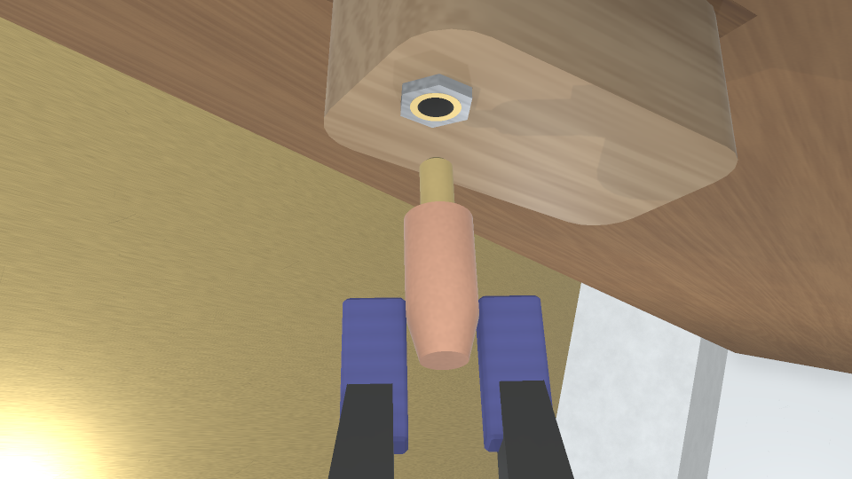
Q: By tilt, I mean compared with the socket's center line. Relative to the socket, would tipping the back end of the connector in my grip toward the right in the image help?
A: No
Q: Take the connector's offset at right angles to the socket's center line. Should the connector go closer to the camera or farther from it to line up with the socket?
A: Closer
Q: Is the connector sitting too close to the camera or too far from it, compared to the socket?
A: Too far
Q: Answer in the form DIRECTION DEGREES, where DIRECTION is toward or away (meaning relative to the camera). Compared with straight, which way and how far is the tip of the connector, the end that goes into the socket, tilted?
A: away 8
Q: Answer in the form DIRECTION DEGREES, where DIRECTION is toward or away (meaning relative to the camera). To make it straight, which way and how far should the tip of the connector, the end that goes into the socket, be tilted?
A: toward 8
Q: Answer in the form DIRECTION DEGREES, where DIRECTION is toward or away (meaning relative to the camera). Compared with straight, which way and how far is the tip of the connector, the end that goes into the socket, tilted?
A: away 8
